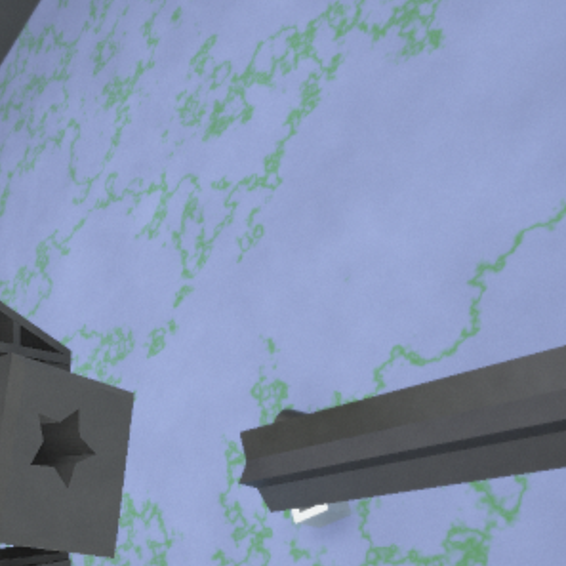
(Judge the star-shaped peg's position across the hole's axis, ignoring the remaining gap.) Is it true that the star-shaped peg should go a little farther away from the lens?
No

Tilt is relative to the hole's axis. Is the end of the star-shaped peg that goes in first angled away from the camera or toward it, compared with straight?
toward

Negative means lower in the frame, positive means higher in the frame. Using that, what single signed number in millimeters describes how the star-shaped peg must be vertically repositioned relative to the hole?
+4.6 mm

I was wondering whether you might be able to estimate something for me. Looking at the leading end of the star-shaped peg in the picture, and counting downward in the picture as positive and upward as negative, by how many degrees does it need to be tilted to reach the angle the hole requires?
-9°

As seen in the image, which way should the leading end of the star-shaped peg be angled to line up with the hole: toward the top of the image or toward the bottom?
top

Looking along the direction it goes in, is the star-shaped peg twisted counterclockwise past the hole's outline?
No.
